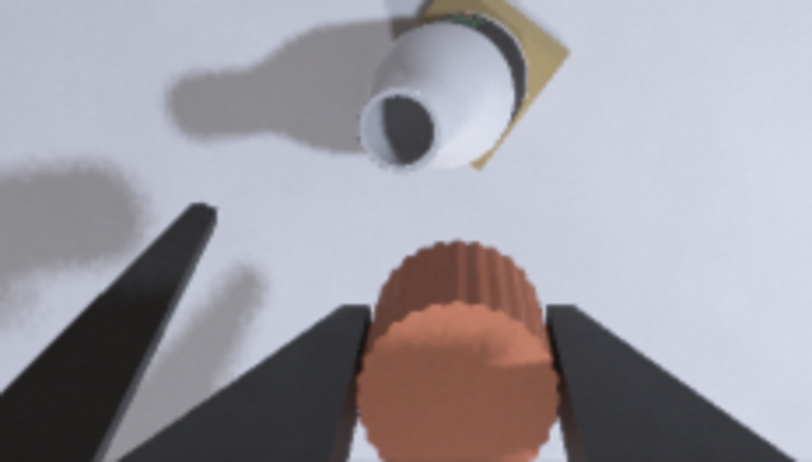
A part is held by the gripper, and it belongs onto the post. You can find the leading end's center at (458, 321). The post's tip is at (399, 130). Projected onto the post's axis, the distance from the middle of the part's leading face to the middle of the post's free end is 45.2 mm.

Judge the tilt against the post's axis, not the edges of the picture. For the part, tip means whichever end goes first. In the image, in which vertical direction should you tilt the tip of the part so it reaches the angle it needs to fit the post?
Up
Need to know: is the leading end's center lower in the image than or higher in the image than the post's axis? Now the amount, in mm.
Lower, 17 mm
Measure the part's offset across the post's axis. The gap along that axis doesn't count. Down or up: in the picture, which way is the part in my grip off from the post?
down
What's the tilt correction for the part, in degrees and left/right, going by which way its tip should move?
10° right
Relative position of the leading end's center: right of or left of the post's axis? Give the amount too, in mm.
Right, 18 mm
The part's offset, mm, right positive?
18 mm
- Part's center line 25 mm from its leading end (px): (457, 389)
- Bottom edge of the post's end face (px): (400, 173)
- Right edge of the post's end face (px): (442, 132)
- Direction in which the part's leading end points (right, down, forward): [-0.01, -0.27, 0.96]
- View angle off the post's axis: 16°
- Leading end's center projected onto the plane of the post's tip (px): (503, 232)
